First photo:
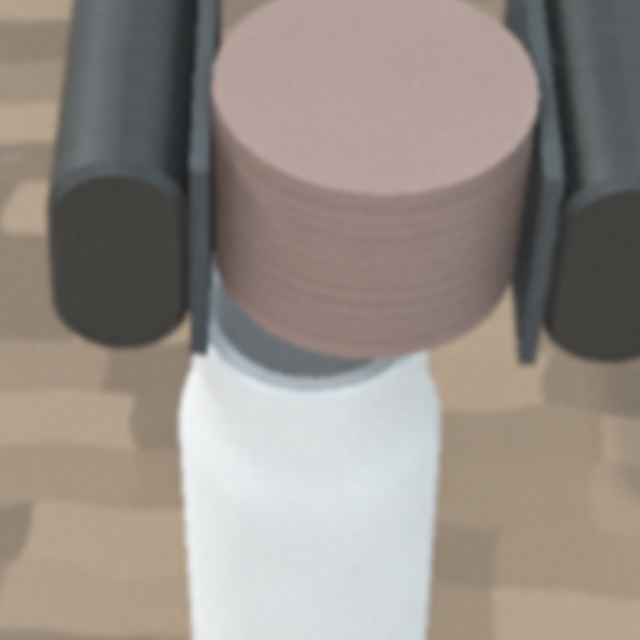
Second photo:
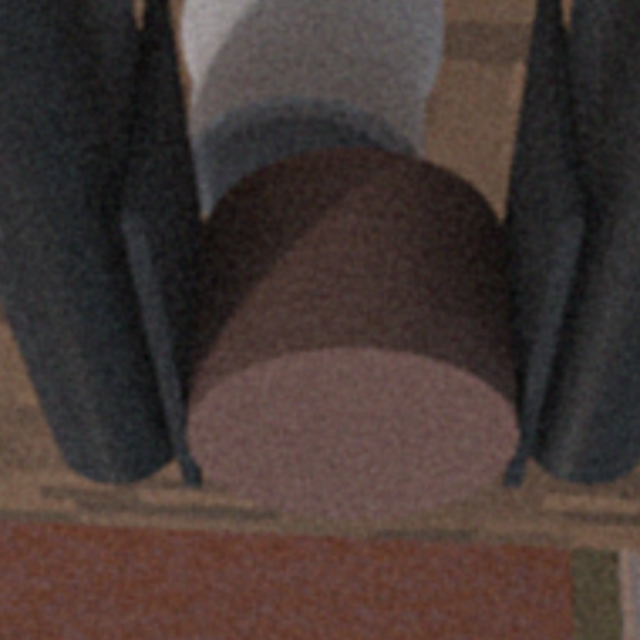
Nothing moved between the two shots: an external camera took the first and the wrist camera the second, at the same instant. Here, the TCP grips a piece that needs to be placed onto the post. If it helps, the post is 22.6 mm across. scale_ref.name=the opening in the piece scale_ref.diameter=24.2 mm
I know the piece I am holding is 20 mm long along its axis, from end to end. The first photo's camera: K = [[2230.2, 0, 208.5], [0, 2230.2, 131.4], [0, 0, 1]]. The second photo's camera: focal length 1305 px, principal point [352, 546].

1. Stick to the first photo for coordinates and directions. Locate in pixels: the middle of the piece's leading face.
[363, 247]

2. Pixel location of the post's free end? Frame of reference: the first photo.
[310, 302]

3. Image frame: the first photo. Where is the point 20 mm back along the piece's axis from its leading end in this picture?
[374, 85]

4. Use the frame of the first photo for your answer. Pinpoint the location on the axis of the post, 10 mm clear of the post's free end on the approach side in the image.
[311, 231]

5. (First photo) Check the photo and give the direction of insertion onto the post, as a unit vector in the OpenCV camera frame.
[0.03, 0.70, 0.71]

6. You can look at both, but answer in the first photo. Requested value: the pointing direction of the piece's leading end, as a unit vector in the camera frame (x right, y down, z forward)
[0.00, 0.74, 0.67]

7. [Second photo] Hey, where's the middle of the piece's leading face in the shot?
[352, 254]

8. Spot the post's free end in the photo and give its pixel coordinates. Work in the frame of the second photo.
[304, 184]

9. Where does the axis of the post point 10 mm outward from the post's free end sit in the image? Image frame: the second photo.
[299, 272]

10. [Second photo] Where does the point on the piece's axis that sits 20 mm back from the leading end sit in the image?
[352, 439]

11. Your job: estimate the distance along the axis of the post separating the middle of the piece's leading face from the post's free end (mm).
8 mm

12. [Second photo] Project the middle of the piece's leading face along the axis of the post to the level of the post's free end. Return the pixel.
[355, 185]

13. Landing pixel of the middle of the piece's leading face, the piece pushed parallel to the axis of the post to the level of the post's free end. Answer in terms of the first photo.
[361, 302]

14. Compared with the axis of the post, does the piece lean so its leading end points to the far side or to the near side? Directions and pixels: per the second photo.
far side

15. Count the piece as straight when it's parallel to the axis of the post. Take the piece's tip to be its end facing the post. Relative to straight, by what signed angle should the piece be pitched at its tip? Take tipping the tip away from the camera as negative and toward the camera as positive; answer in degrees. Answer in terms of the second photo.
+3°

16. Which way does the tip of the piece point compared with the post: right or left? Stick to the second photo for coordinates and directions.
Left

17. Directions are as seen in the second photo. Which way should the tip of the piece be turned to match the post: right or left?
Right

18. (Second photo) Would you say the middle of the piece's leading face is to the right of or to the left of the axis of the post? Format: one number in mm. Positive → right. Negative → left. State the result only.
5

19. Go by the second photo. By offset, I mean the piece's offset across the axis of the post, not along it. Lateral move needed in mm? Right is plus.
-5 mm
